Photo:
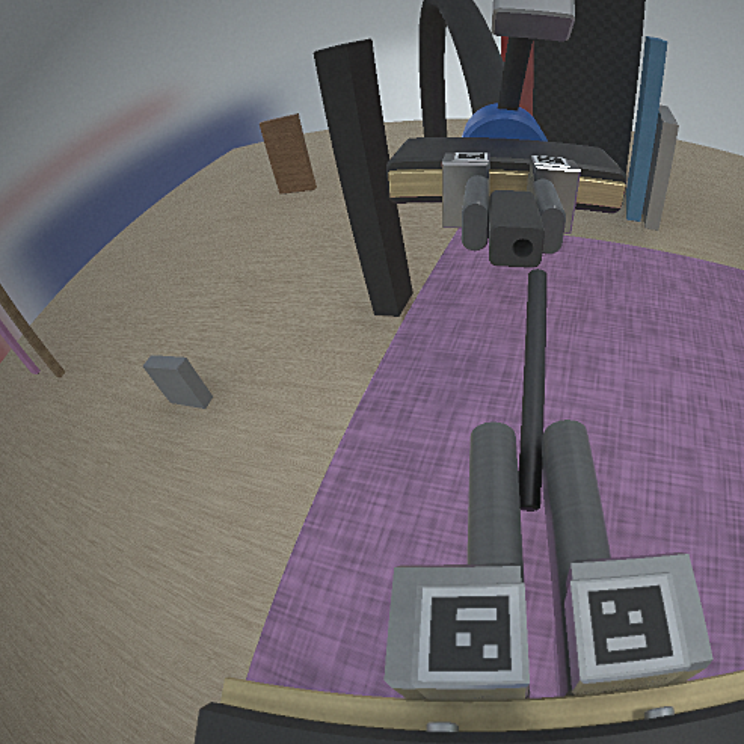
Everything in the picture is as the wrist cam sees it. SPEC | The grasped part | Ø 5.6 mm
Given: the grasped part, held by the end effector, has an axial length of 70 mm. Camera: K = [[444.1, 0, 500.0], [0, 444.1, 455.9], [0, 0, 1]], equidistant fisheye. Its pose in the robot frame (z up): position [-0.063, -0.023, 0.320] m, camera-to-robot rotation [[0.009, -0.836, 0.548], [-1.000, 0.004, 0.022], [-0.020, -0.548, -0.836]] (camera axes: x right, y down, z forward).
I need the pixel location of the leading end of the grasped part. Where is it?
(537, 273)
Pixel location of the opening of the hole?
(522, 248)
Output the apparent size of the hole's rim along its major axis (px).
21 px
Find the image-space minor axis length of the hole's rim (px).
18 px
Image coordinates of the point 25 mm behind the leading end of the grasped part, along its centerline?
(535, 342)
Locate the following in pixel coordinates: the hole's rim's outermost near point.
(521, 238)
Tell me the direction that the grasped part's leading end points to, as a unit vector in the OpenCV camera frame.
[0.06, -0.95, 0.30]
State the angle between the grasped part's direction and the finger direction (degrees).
23°
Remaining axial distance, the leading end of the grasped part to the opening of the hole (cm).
2.45 cm
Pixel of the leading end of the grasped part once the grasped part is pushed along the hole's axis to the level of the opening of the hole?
(531, 240)
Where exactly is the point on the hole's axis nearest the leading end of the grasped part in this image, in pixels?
(527, 281)
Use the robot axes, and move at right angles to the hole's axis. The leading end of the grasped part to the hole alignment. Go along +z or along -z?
-z
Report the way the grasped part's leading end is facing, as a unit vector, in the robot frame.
[0.96, -0.06, 0.27]
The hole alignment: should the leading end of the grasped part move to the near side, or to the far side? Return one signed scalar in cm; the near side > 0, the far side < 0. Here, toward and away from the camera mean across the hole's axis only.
-0.24
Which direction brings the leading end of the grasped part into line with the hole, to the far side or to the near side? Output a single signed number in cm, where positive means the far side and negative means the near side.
0.24
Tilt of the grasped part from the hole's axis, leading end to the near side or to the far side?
Near side
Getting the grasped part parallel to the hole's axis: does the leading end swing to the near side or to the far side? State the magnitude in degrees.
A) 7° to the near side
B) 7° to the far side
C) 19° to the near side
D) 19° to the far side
D
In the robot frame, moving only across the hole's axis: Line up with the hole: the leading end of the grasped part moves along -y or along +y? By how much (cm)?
+y, 0.29 cm
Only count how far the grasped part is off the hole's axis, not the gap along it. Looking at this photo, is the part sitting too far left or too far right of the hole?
It's sitting too far right.
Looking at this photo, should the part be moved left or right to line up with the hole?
It should be moved left.
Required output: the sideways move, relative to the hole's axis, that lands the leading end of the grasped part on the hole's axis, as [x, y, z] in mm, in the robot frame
[-0.3, 2.9, -2.9]
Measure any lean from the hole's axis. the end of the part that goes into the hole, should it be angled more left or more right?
left
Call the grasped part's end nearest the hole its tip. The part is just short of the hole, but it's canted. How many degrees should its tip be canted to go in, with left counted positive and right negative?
+8°
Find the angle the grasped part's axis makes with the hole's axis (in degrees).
21°
